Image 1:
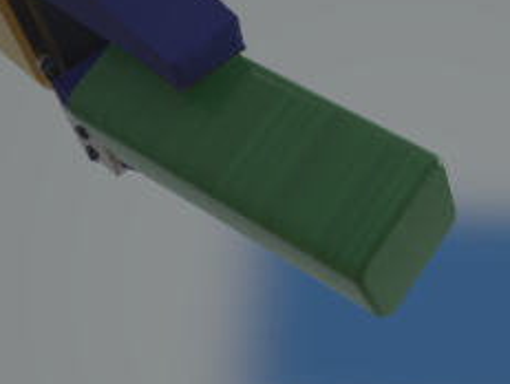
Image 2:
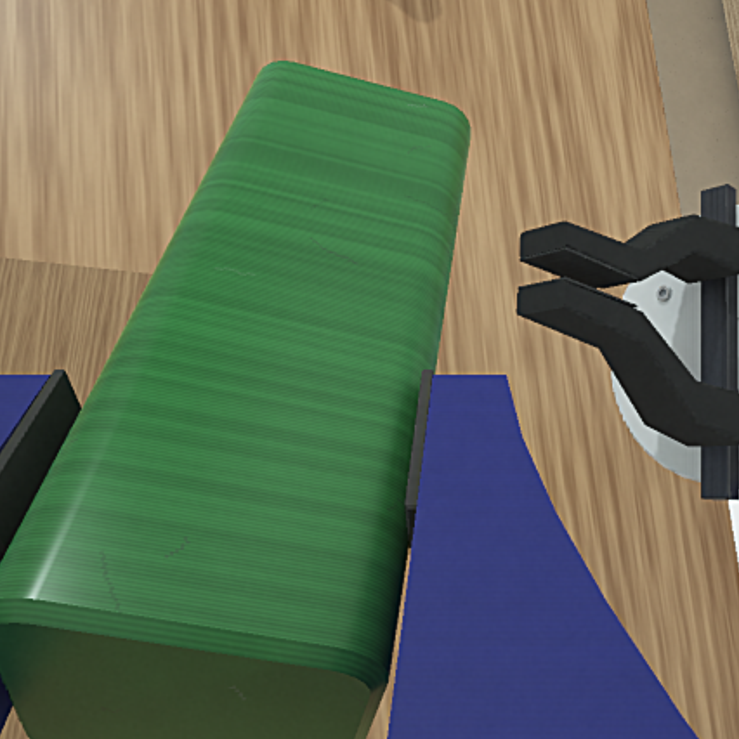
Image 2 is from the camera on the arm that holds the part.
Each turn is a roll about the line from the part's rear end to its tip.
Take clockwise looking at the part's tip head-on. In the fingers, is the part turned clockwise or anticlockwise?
anticlockwise
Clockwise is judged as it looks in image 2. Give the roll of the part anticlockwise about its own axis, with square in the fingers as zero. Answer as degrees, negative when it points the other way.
-15.0
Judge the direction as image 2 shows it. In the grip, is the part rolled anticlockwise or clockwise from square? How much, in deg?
15.0 degrees clockwise
